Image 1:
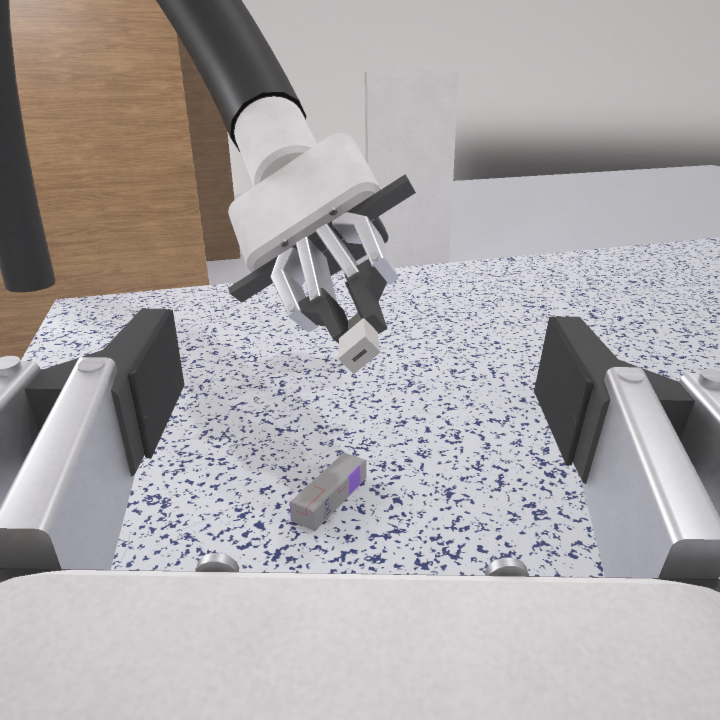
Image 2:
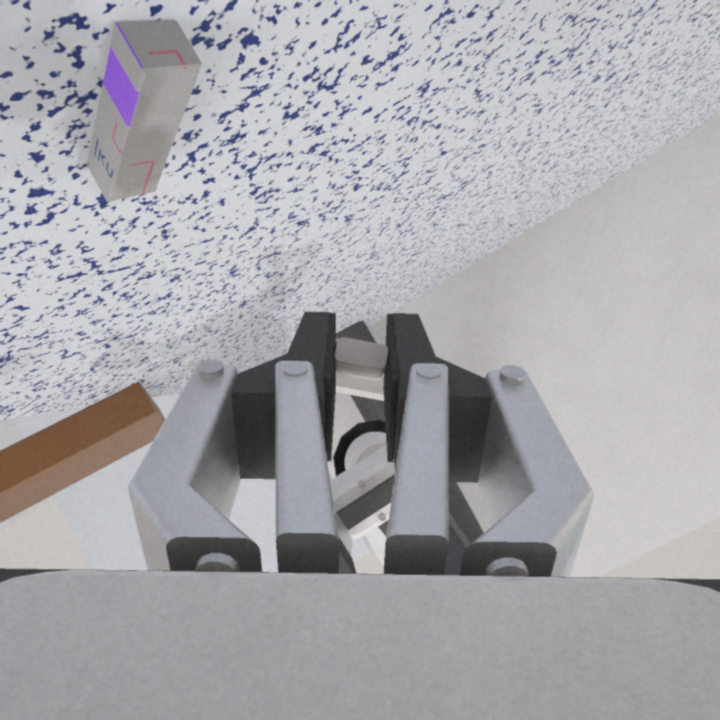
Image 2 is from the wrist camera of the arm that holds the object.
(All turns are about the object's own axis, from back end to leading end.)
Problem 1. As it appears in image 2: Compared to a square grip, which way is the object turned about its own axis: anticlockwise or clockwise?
clockwise
